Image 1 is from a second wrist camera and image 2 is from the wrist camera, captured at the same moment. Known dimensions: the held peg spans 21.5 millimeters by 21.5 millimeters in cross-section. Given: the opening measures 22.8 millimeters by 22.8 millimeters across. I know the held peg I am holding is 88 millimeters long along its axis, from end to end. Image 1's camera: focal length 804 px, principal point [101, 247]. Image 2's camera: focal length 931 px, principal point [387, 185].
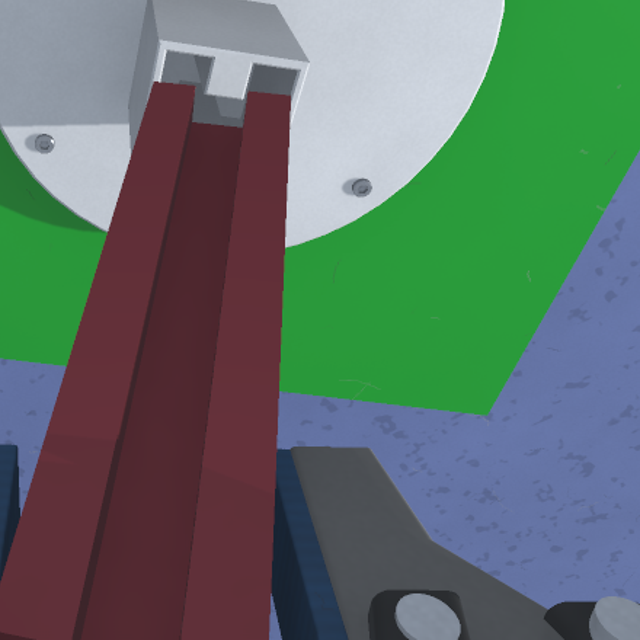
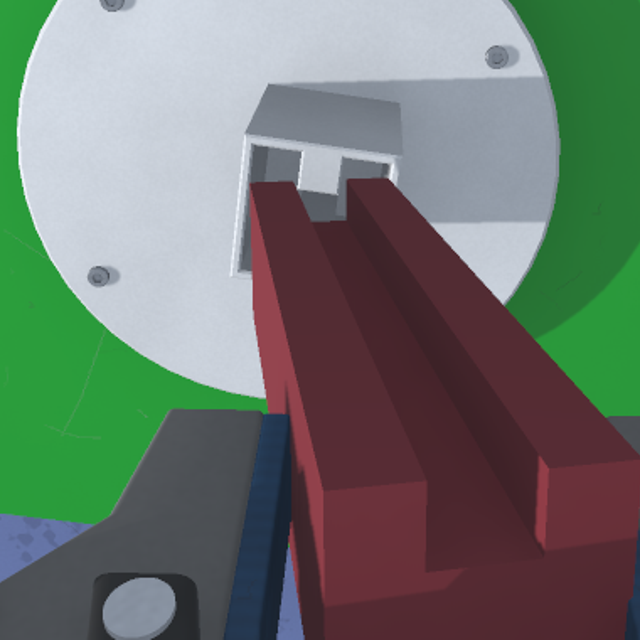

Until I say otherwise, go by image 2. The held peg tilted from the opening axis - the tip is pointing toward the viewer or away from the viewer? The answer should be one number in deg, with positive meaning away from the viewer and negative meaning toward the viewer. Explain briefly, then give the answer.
Tip at [320, 246]
50 mm back along its center line: [379, 380]
If it were straight, that would be at [290, 437]
The difference has a component of 62.6 px toward the viewer
At about 8.01 px/mm, that's 62.6 / 8.01 = 7.8 mm
Its rear end leans asin(7.8 / 50) = 9° that way, so its tip points away from the viewer
=> 9
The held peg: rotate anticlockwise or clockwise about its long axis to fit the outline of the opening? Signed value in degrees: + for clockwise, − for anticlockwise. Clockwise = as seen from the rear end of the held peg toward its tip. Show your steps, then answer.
Across its tip, its midline runs from [251, 250] to [387, 243]
Matched to the opening, that would run from [251, 241] to [386, 251]
So it's rolled about 7° anticlockwise
=> 7
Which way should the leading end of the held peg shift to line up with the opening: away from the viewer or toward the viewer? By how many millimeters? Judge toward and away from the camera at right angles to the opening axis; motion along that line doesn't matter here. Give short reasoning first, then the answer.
Image 2: tip at [320, 246], opening at [314, 219]
Image 1: tip at [214, 146], opening at [217, 122]
Let g be the gap along the axis, d the offset away from image 2's camera, and s the offset to the right in image 2
s ≈ 1.7 mm
In image 2 it looks 4.1 mm out along the axis: 0.39 g + 0.92 d - 0.01 s = 4.1
In image 1 it looks 3.5 mm out along the axis: 0.43 g - 0.79 d - 0.43 s = 3.5
Solving: g = 10.2 mm, d = 0.2 mm
=> 0.2 mm toward
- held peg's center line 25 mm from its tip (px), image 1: [199, 241]
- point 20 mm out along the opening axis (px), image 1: [232, 176]
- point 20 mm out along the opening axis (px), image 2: [304, 270]
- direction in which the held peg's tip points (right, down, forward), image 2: [-0.19, -0.22, 0.96]
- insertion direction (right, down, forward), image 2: [0.00, -0.35, 0.94]
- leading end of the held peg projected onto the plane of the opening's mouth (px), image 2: [324, 221]
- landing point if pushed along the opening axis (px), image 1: [208, 120]
